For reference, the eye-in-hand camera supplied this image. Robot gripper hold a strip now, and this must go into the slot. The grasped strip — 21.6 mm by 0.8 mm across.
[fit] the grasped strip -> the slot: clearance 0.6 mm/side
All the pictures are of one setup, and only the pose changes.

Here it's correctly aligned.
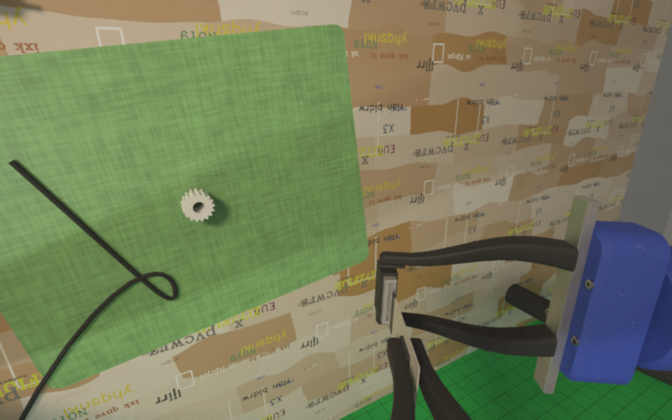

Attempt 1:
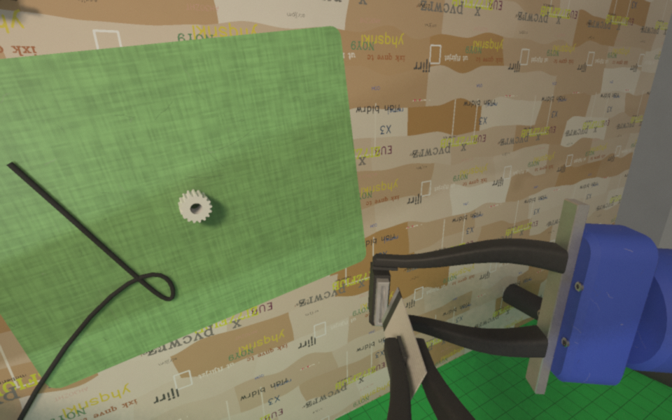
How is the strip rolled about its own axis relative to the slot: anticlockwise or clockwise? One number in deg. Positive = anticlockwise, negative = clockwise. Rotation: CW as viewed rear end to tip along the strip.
-19
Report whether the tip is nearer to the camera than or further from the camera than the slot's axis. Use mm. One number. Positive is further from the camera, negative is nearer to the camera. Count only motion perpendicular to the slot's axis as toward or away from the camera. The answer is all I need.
-2
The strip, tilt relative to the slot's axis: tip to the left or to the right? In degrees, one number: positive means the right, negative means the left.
+1

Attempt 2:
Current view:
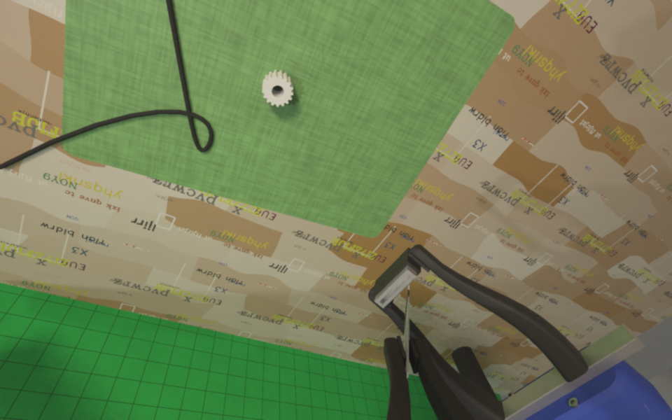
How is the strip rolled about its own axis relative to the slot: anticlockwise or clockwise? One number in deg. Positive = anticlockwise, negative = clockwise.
+36
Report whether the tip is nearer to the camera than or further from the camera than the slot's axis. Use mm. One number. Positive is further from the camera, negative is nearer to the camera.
+7
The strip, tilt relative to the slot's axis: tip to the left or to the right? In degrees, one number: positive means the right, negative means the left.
-2
